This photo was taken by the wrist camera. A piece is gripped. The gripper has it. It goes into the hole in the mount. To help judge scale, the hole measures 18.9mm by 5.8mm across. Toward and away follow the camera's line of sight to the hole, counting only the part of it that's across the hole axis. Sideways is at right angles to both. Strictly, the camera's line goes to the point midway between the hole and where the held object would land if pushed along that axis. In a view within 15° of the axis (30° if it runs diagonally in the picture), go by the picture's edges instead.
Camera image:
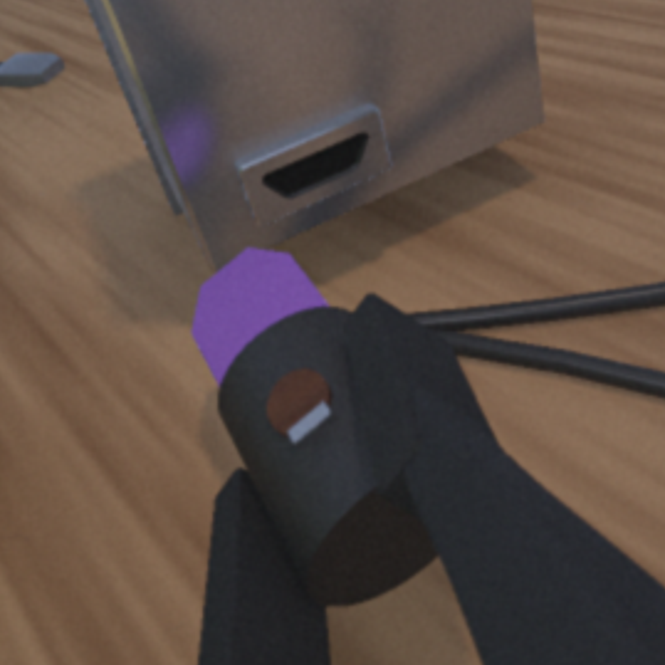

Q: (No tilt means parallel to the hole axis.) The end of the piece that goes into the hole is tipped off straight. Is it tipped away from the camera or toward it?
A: toward
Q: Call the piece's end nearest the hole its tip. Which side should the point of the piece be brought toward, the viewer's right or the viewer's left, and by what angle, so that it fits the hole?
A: The viewer's right, 3°
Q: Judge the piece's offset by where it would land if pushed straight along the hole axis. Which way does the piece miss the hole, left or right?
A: left
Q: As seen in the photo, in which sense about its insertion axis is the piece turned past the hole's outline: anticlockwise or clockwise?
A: anticlockwise
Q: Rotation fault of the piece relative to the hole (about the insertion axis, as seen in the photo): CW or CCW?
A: CCW
